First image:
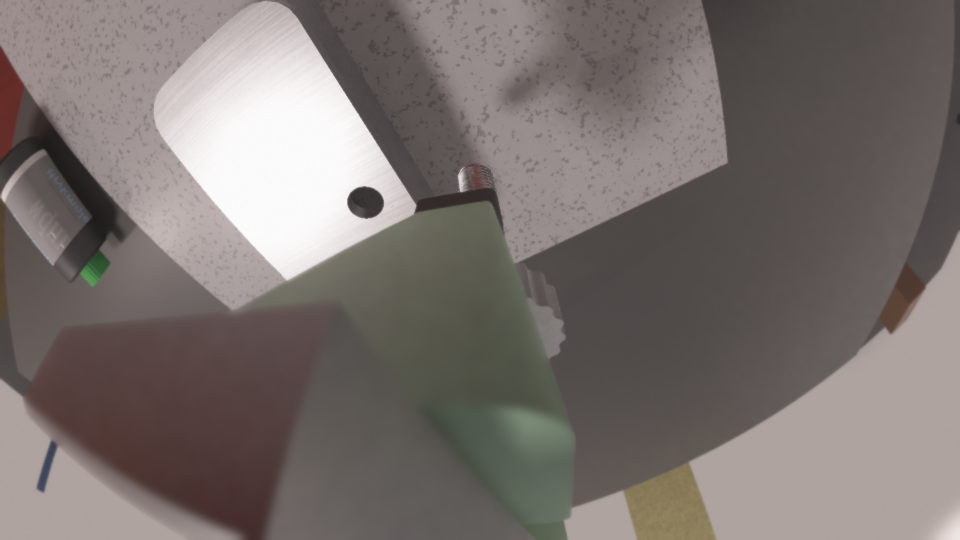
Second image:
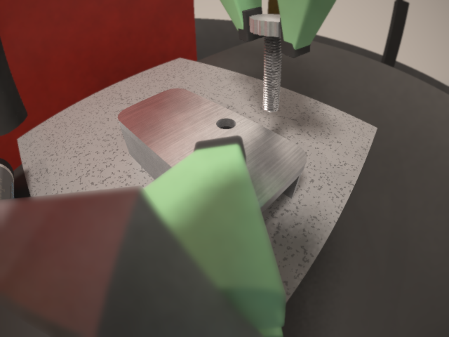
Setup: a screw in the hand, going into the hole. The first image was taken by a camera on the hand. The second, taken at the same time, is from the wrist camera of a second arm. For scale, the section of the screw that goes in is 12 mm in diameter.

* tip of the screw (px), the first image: (476,177)
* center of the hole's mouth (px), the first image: (365,202)
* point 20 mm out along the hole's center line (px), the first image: (357,237)
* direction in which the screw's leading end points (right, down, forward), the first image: [-0.04, -0.68, 0.73]
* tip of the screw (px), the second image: (270,108)
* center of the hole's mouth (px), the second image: (226,123)
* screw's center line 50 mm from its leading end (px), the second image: (273,41)
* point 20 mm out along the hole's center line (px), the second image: (226,96)
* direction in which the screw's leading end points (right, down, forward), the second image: [0.07, 0.68, 0.73]
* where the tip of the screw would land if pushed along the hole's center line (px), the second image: (270,109)
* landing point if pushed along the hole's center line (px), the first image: (476,177)

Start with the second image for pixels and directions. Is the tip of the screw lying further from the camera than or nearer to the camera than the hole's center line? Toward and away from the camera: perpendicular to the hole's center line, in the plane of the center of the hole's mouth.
further

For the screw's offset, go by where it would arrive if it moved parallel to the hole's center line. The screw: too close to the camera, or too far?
Too far

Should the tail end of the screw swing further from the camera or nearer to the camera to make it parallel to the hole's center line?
further

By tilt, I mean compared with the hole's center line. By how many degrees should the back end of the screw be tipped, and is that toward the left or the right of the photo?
3°, toward the right.

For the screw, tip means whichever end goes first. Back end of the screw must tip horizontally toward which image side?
Right
